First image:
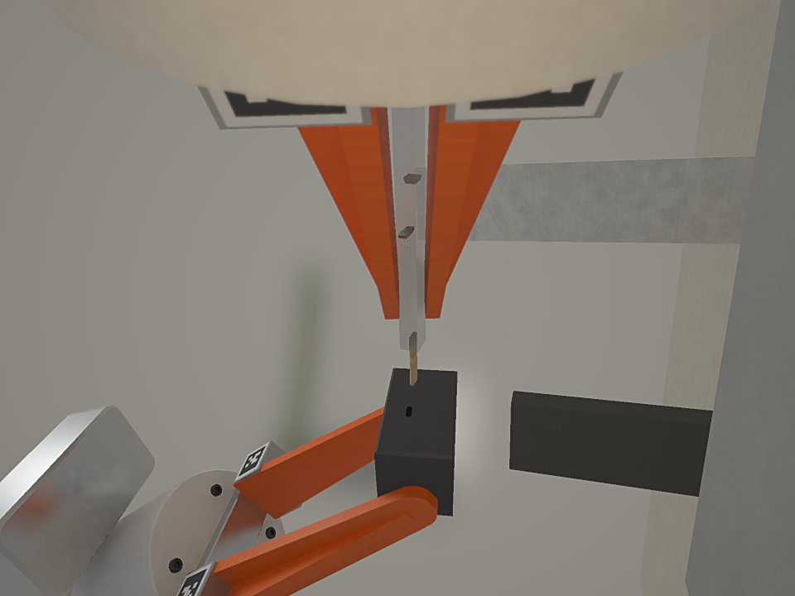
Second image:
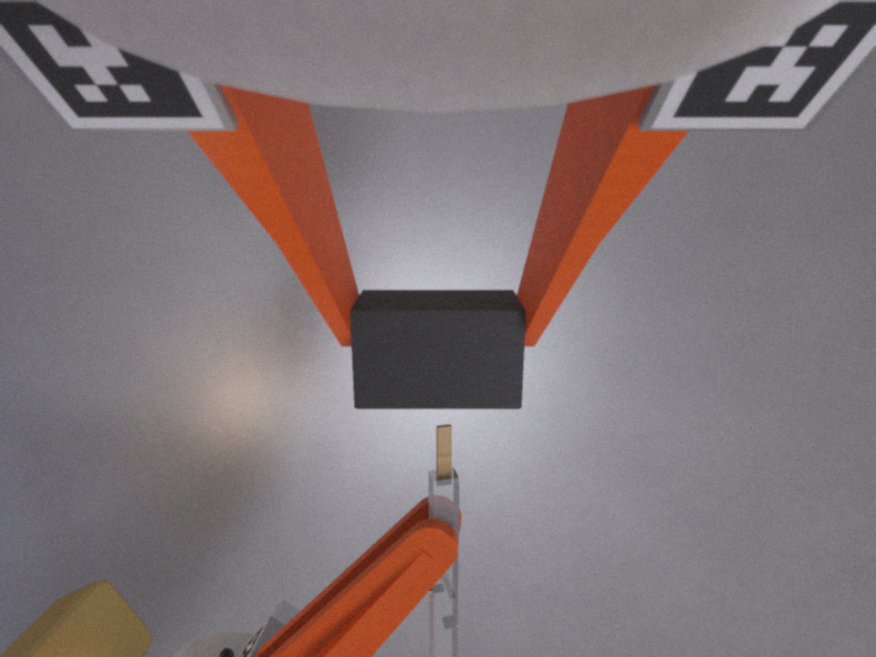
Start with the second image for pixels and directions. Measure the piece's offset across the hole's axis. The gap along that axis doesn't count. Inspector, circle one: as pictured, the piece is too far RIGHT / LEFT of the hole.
Right

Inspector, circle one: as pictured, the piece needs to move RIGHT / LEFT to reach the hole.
Left

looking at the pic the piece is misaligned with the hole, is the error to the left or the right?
to the right

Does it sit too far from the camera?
Yes.

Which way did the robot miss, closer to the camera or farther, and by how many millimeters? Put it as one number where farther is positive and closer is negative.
+1.2 mm
